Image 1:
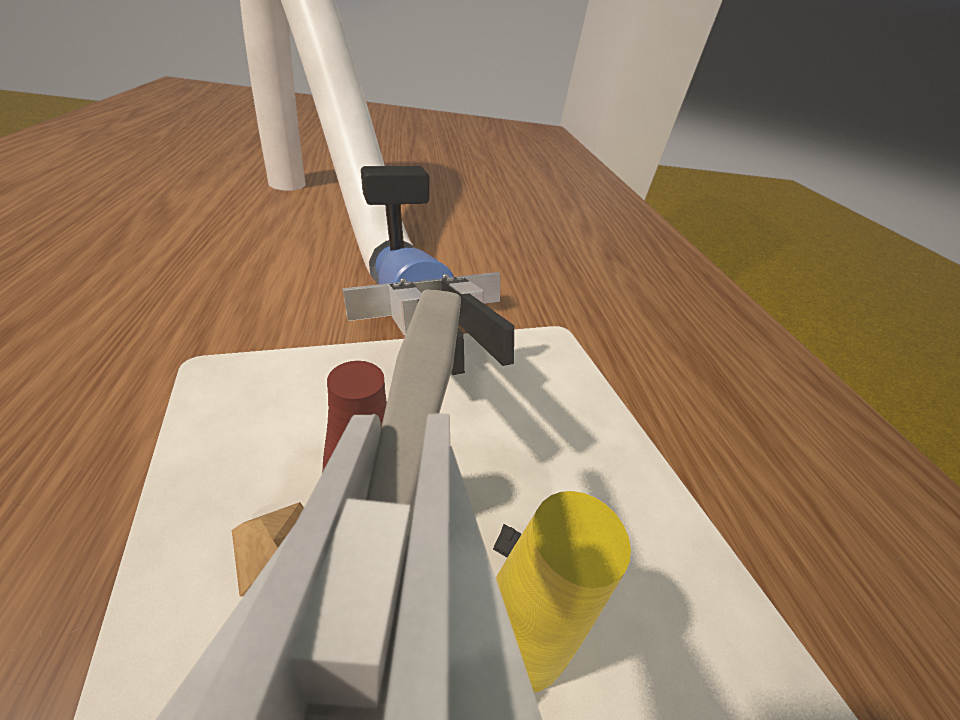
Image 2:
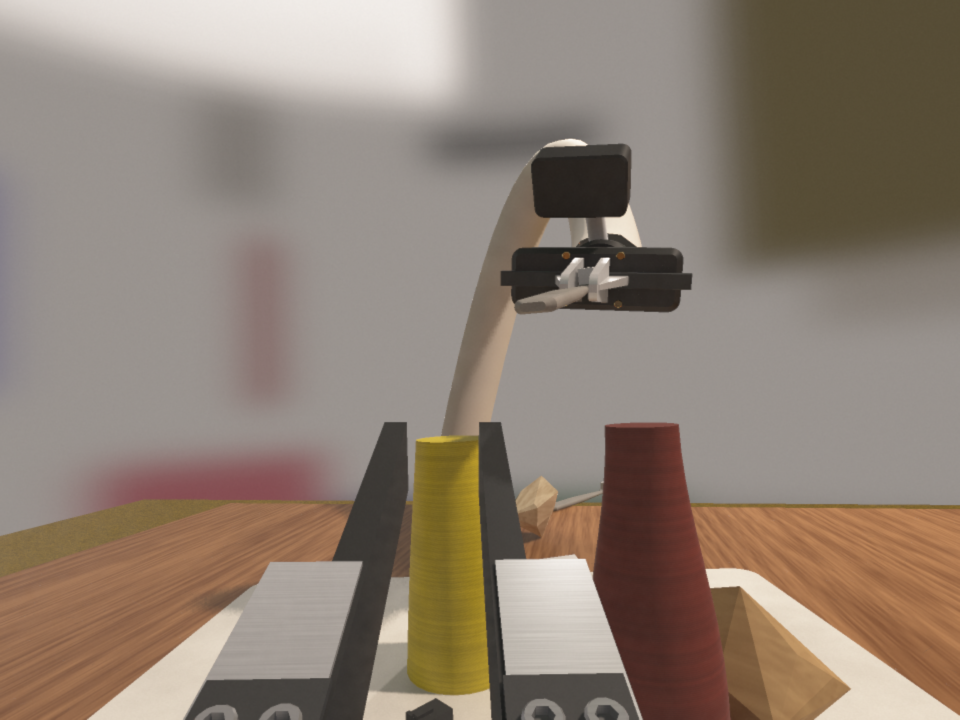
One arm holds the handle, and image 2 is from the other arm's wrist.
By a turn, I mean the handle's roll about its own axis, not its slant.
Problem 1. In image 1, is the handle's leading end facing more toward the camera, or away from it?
away
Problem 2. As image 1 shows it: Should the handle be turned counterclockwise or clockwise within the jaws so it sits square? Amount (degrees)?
counterclockwise, 7.2°
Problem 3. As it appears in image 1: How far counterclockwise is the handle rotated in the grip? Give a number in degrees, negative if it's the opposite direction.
-7.2
